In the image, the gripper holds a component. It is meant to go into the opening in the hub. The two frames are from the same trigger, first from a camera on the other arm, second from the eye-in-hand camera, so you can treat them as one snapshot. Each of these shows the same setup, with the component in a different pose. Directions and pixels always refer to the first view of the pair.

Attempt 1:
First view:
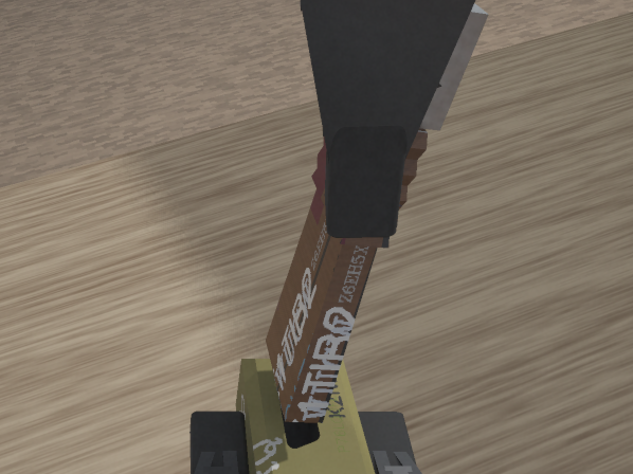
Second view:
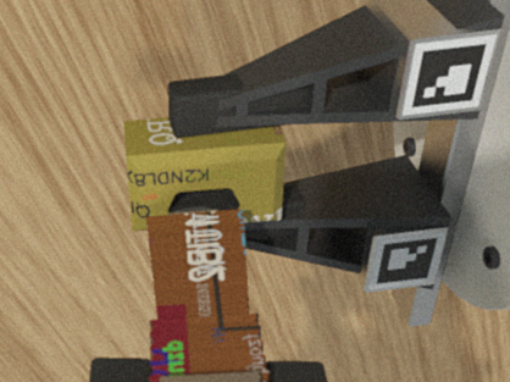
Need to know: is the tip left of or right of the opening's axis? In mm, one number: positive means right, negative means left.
-2.7
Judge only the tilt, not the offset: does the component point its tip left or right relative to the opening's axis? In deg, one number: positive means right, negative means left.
-5
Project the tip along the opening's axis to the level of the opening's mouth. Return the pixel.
(284, 403)

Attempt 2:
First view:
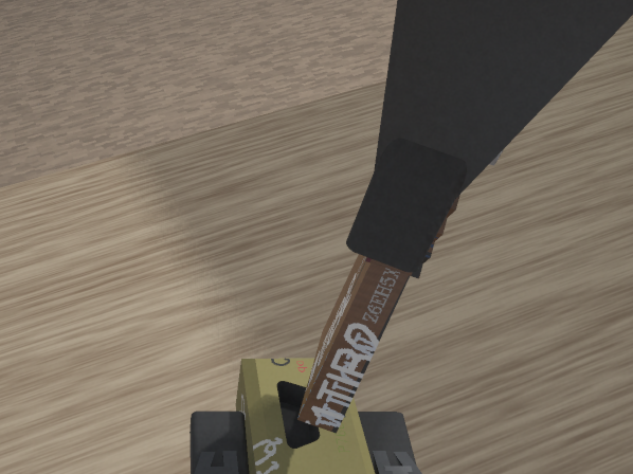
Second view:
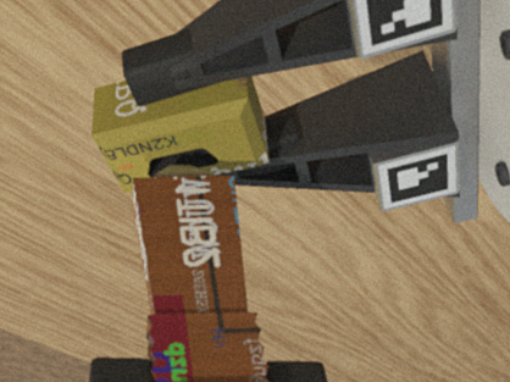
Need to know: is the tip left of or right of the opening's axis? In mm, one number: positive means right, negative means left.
3.0
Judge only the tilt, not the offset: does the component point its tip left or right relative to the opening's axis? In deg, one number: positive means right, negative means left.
-7
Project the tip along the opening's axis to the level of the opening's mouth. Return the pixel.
(315, 415)

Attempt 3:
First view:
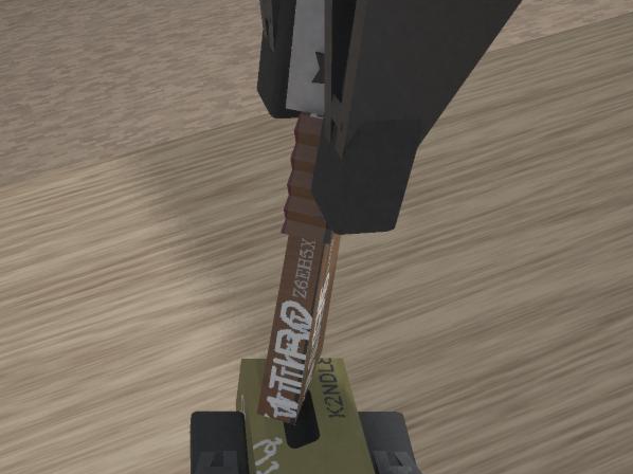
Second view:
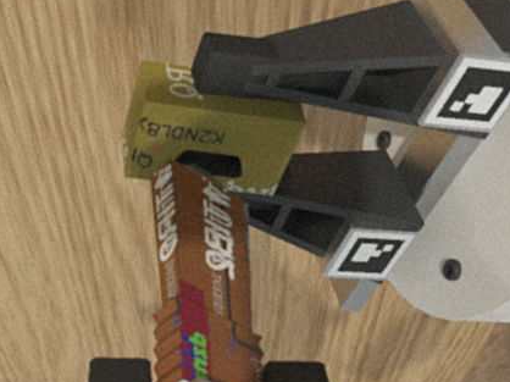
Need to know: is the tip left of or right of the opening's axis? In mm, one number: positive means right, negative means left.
-2.2
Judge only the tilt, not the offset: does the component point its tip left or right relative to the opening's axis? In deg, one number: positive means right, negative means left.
1
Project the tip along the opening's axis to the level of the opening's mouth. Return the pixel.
(286, 405)

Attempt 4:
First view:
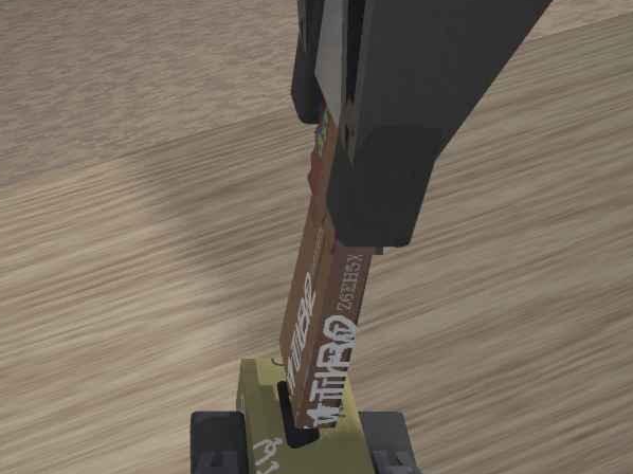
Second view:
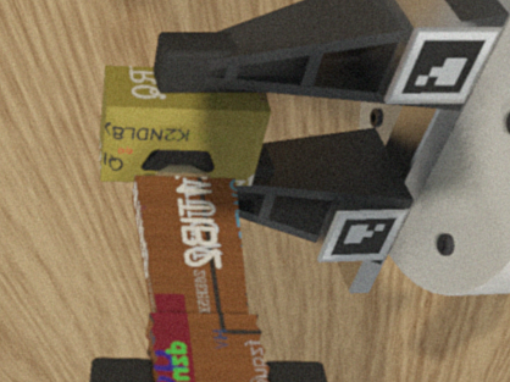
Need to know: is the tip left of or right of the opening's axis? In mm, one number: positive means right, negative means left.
0.0
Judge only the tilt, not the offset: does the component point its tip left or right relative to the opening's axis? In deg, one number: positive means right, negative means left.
0
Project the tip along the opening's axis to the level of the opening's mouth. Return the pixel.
(298, 413)
